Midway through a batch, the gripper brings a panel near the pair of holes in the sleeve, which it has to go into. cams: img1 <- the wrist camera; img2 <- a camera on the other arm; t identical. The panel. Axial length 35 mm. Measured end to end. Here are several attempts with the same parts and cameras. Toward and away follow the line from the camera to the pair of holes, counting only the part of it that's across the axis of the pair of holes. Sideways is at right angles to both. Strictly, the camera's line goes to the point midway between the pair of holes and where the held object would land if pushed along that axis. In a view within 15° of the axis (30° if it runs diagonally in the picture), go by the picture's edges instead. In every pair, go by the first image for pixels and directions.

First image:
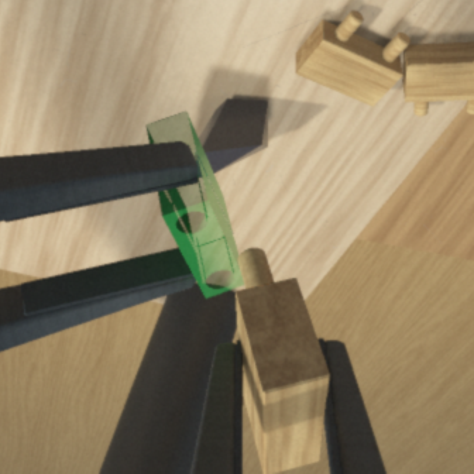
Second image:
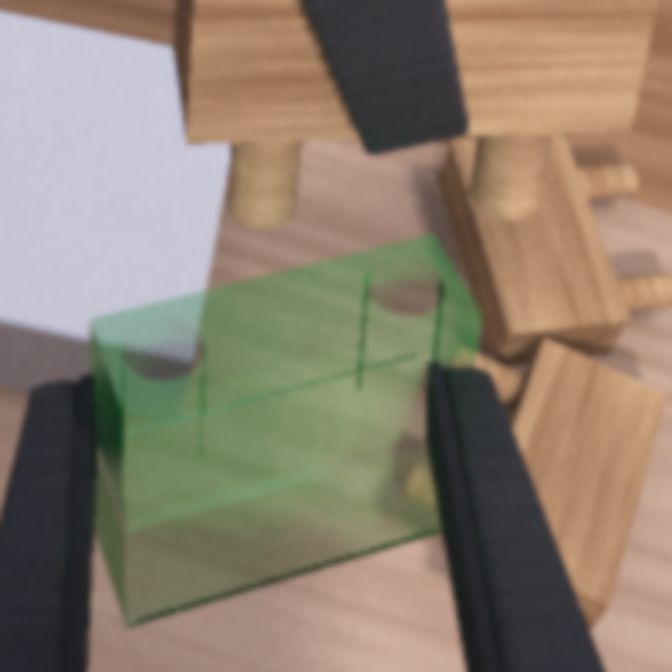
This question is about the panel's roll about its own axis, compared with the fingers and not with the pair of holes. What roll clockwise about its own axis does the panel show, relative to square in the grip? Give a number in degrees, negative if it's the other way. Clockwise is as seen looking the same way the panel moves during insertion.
0
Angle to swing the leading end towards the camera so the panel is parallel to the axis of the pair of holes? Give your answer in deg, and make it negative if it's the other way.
-2

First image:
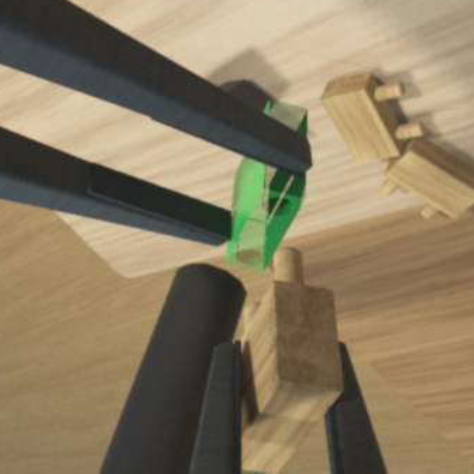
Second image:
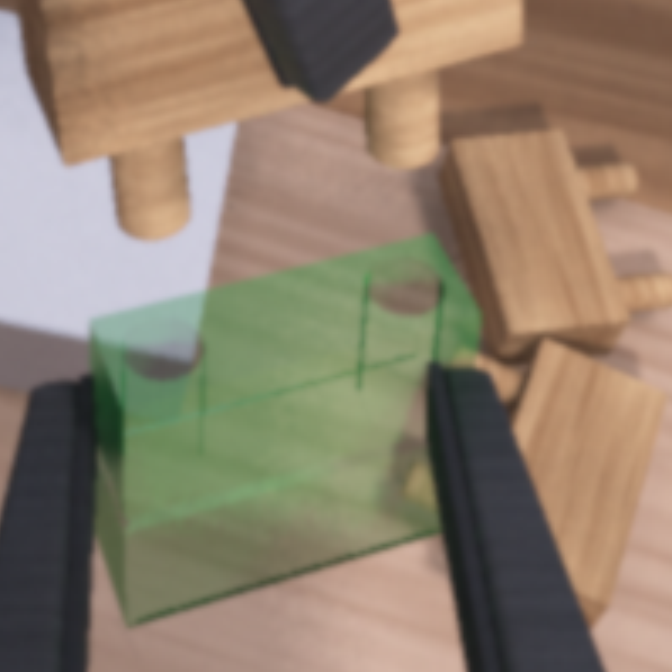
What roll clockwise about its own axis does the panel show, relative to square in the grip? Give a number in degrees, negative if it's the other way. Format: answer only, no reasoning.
18
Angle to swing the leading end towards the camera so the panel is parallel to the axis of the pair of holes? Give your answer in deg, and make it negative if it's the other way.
2

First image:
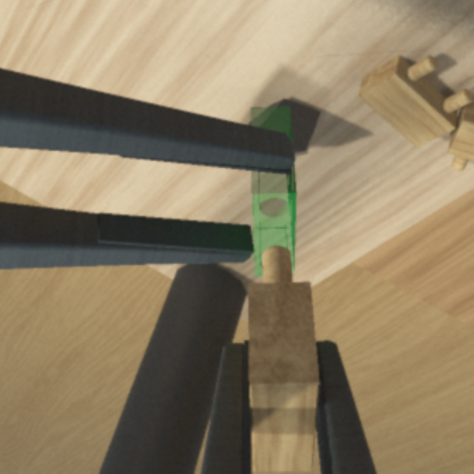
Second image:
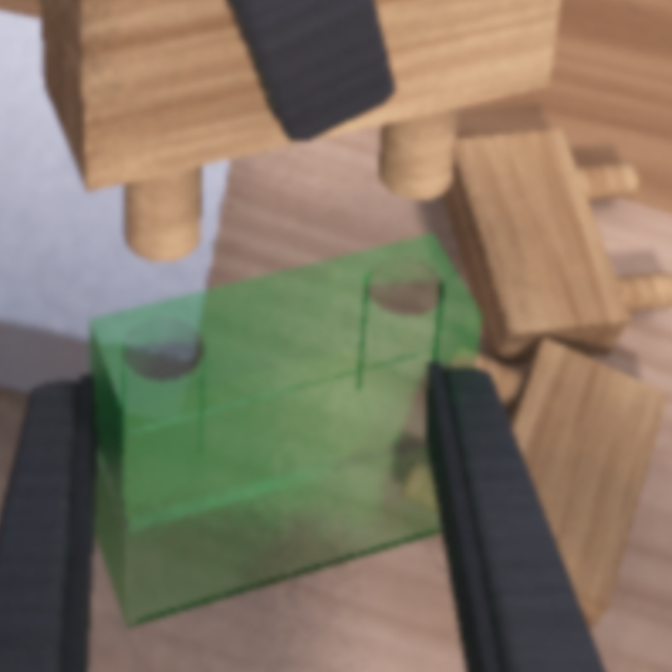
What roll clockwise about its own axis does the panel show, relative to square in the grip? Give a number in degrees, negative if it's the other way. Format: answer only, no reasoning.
0
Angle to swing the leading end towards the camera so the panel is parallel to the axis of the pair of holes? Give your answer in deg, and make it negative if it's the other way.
0

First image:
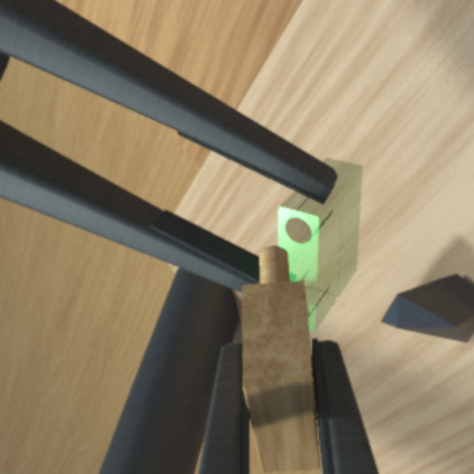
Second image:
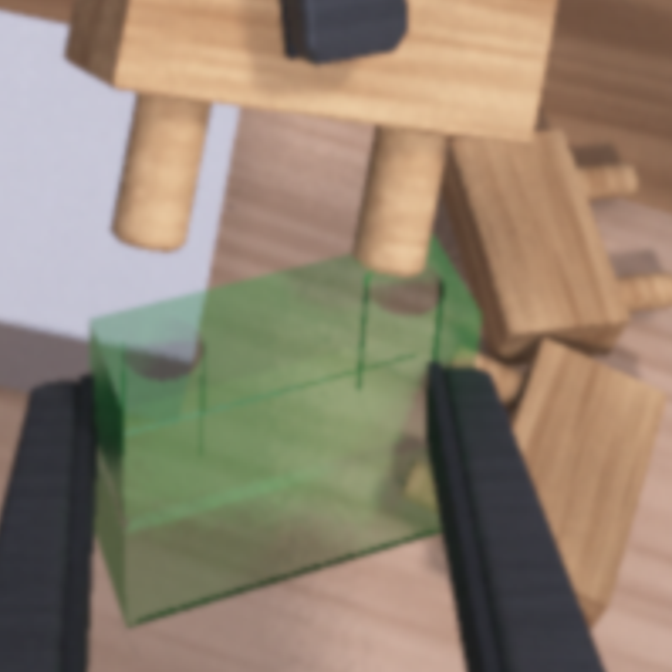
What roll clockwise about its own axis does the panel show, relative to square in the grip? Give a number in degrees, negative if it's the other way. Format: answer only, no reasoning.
-4
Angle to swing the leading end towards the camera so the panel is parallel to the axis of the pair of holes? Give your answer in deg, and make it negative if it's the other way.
-5
